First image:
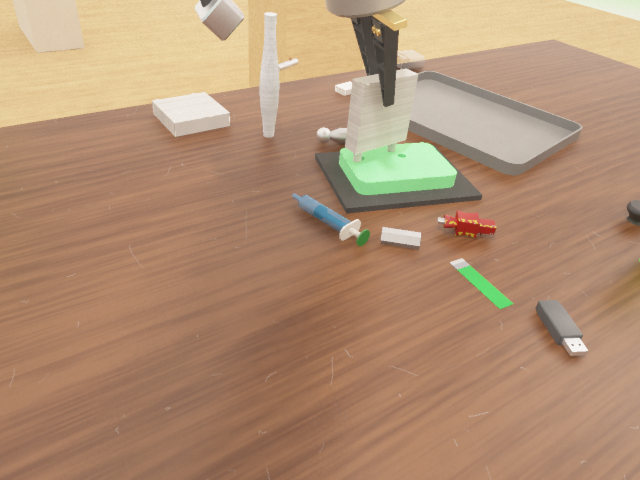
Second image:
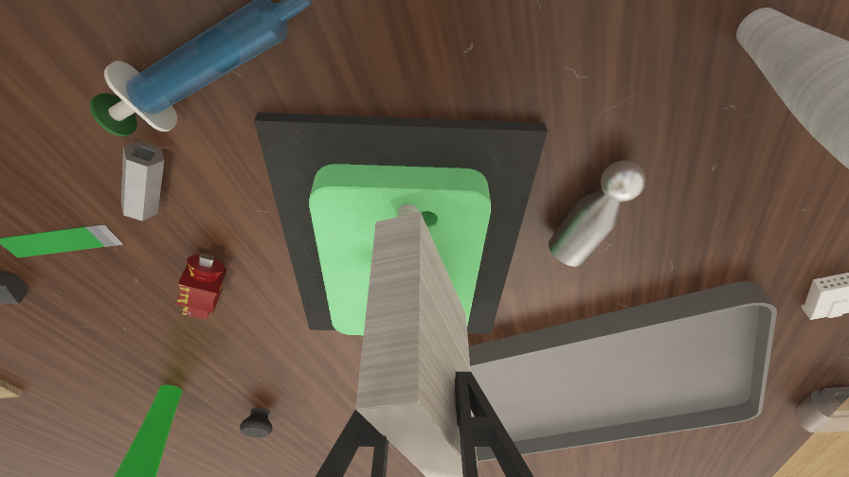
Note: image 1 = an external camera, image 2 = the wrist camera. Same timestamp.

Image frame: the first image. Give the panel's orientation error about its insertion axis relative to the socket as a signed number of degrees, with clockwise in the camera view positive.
-20°
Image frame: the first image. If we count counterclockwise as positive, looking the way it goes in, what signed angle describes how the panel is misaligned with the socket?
20°
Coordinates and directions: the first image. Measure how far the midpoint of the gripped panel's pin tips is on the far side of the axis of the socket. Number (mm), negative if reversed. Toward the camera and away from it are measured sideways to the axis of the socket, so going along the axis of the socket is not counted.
-2.8
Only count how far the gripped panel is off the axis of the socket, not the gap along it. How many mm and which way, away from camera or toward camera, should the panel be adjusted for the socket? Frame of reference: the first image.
2.8 mm away from the camera.
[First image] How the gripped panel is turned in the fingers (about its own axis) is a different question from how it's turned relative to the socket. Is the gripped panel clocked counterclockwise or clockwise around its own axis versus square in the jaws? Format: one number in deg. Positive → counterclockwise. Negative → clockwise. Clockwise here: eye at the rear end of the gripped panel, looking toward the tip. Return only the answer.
18
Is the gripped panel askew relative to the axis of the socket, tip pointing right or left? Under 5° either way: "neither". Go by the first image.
neither
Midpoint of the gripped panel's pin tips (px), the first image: (374, 155)
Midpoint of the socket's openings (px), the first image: (381, 156)
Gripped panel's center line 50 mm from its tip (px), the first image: (381, 109)
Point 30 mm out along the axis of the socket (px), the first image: (385, 129)
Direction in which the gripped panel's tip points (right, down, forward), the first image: [-0.07, 0.80, 0.60]
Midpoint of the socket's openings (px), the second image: (424, 257)
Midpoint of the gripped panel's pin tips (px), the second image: (426, 248)
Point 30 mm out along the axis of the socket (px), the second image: (424, 314)
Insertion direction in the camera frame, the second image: [0.00, -0.72, 0.69]
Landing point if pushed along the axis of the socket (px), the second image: (426, 245)
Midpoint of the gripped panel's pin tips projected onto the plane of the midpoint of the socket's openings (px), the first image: (374, 157)
